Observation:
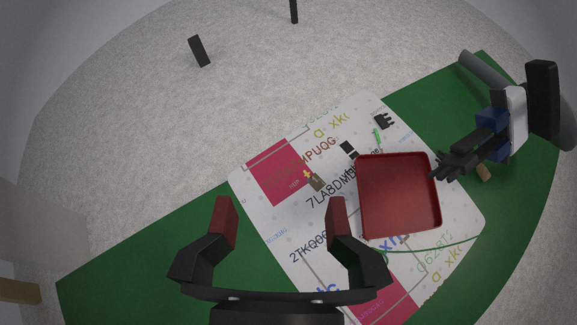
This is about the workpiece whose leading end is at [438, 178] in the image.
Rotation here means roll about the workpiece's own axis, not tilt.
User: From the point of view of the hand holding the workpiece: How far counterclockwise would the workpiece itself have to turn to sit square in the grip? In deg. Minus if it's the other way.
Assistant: 14
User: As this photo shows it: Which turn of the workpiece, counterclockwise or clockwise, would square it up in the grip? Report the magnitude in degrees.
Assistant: 14° clockwise
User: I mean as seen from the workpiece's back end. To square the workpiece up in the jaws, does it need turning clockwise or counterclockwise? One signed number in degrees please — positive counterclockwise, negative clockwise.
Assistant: 14
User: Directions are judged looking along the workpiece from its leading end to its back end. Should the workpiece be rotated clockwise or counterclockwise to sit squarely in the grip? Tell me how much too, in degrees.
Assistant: 14° clockwise
